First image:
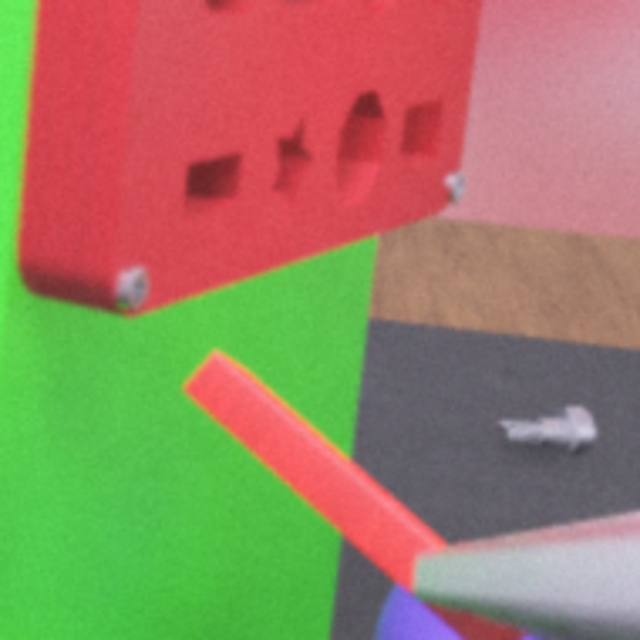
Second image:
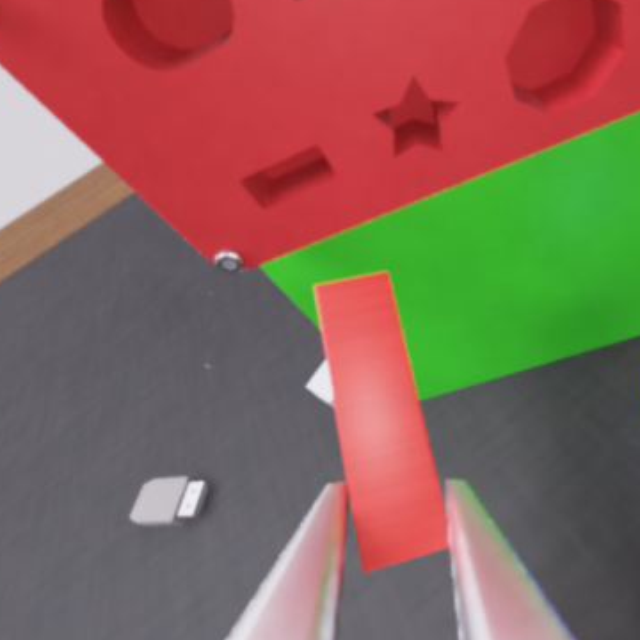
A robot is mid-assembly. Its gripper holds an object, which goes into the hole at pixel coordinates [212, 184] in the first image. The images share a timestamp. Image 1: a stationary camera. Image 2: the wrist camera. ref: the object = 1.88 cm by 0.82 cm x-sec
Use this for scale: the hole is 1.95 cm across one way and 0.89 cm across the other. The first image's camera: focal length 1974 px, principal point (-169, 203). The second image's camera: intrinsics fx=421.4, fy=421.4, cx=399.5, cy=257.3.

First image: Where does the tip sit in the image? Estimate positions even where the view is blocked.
(212, 378)
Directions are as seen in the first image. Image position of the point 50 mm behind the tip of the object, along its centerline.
(456, 594)
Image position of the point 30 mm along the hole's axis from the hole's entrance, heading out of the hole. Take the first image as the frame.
(391, 217)
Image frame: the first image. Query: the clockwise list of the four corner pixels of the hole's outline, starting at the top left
(187, 163), (242, 151), (237, 204), (181, 218)
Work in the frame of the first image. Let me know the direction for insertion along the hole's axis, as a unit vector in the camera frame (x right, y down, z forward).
[-0.79, -0.17, 0.59]
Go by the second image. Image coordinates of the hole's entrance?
(289, 179)
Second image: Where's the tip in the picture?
(351, 283)
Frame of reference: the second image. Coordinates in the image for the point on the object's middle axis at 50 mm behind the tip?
(395, 497)
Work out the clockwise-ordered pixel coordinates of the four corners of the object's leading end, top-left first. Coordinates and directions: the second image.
(313, 285), (388, 271), (386, 281), (317, 295)
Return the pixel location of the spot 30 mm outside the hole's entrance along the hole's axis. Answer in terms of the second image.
(269, 277)
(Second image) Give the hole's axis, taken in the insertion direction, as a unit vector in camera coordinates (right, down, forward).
[-0.09, -0.68, 0.73]
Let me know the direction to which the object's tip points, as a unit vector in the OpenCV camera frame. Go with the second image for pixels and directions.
[-0.23, -0.91, 0.34]
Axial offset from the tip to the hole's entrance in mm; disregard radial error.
4.2 mm
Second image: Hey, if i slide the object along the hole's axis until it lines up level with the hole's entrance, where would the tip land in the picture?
(351, 271)
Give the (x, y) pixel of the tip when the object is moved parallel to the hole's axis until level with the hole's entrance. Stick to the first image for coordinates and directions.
(189, 372)
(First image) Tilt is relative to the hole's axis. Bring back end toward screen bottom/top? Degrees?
Toward screen top, 27.4°
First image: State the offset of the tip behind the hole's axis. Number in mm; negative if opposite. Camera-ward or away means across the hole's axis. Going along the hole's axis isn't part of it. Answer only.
6.4
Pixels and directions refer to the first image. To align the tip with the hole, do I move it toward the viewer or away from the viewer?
Toward
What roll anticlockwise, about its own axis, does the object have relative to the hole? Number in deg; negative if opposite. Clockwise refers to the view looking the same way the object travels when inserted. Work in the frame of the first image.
-23.7
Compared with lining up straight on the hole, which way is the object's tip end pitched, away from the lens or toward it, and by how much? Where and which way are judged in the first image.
Toward the lens, 5.2°
